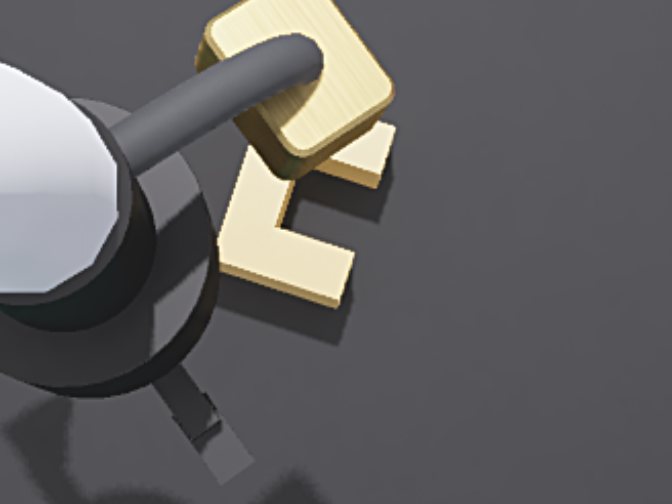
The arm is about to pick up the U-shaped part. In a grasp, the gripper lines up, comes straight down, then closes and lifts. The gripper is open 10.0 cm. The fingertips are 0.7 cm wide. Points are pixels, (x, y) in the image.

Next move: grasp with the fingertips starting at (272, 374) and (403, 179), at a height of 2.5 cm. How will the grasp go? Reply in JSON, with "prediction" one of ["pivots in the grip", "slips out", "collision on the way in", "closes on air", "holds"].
{"prediction": "holds"}
